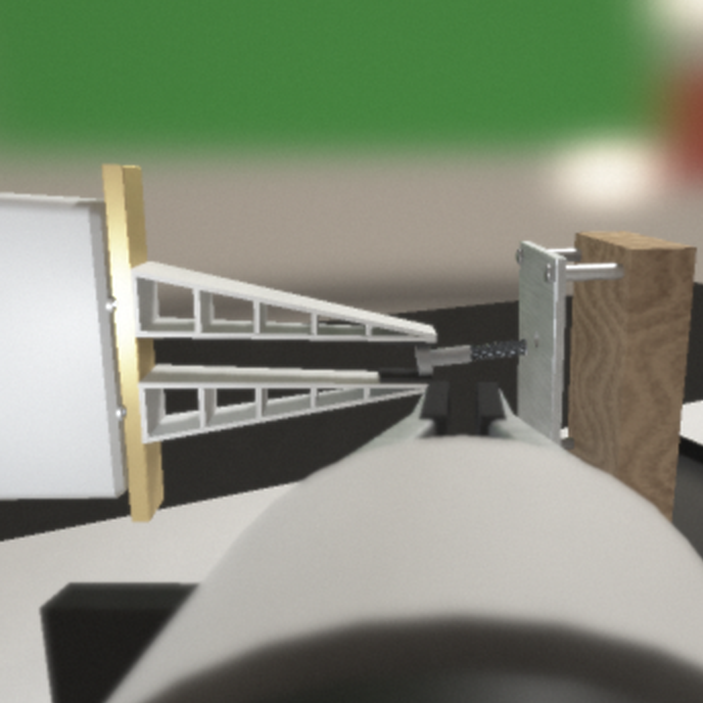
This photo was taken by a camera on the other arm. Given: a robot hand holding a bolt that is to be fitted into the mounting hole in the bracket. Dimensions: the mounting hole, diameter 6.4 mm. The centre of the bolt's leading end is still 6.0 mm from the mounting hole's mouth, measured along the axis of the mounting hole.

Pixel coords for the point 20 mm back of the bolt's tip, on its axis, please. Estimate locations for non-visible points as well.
x=468, y=353

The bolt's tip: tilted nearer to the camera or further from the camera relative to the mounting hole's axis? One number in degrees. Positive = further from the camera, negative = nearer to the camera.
-5

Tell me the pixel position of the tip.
x=526, y=346

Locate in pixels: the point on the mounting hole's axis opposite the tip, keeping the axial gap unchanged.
x=520, y=340

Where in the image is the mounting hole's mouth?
x=536, y=339

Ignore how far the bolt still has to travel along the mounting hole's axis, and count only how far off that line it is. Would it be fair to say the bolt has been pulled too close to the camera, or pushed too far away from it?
pulled

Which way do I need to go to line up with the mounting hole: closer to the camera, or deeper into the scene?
Deeper into the scene.

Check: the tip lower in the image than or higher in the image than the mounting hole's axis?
lower

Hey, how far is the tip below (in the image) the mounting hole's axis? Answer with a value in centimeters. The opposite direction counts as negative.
+0.24

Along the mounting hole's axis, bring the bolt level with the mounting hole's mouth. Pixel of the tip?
x=544, y=345
